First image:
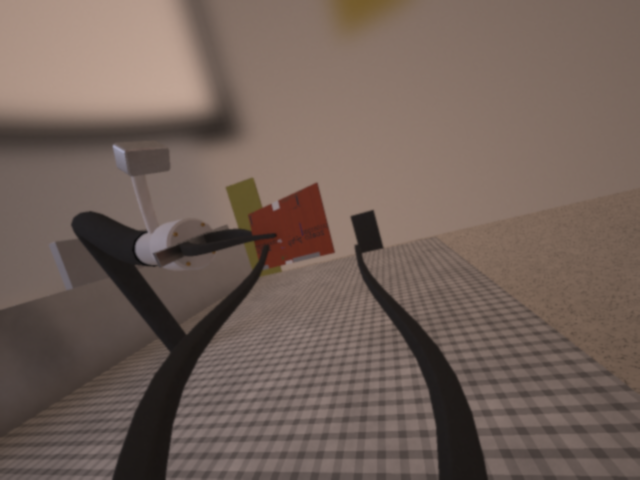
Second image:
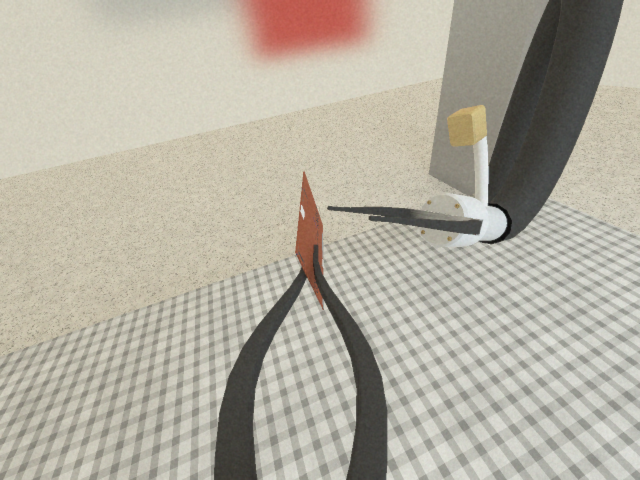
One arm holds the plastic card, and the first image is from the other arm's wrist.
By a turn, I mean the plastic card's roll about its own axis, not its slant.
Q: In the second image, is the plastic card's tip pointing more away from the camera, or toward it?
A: Away
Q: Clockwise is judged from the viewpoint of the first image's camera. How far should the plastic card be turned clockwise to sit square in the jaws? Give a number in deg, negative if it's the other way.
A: -15.4
